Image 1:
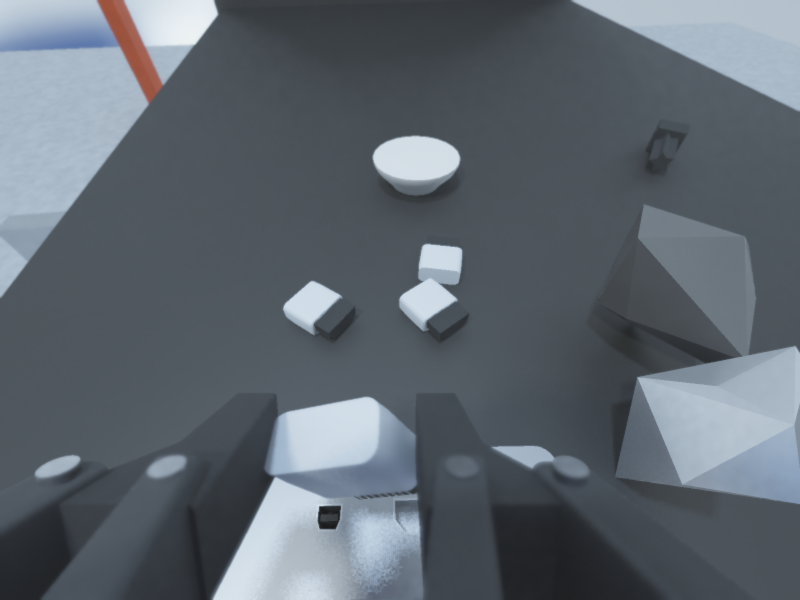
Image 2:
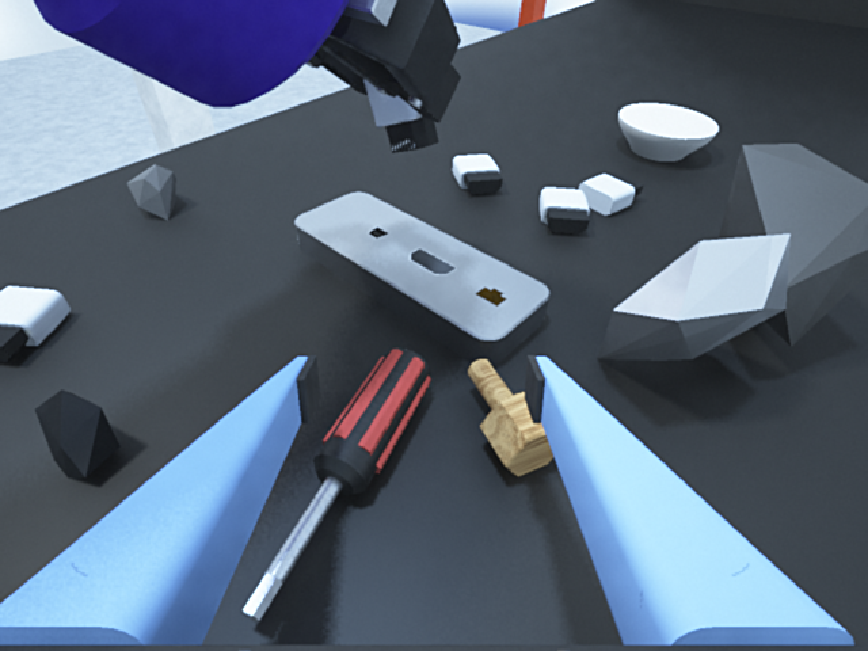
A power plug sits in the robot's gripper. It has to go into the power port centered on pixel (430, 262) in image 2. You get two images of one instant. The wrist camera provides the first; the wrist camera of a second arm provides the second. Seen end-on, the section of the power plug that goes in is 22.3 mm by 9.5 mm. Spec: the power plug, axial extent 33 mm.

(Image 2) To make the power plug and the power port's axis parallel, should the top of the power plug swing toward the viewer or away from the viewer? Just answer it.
toward
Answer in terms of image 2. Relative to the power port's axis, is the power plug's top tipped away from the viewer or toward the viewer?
away
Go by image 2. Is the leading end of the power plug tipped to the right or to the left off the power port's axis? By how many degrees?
16° right
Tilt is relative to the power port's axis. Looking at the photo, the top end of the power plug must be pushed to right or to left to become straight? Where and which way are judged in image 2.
right
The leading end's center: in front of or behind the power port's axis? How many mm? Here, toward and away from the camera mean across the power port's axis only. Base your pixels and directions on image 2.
9.5 mm behind
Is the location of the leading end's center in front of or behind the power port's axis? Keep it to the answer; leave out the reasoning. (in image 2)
behind
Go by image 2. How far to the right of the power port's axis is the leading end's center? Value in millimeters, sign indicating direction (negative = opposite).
-8.8
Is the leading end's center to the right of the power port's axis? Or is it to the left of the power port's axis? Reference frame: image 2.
left
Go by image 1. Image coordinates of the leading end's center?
(387, 476)
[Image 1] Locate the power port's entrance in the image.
(426, 515)
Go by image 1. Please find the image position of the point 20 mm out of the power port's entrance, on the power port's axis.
(429, 504)
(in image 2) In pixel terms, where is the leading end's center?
(412, 148)
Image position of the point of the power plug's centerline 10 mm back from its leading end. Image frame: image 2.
(406, 122)
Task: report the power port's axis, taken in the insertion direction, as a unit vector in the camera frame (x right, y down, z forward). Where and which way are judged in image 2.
[-0.03, 0.72, 0.69]
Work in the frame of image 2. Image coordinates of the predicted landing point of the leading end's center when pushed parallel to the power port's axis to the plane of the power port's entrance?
(412, 250)
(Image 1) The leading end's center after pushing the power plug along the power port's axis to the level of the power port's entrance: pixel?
(391, 512)
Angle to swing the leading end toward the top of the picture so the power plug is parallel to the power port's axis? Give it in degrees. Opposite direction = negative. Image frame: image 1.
0
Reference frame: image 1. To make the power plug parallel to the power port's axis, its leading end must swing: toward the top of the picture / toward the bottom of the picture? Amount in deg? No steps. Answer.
0°
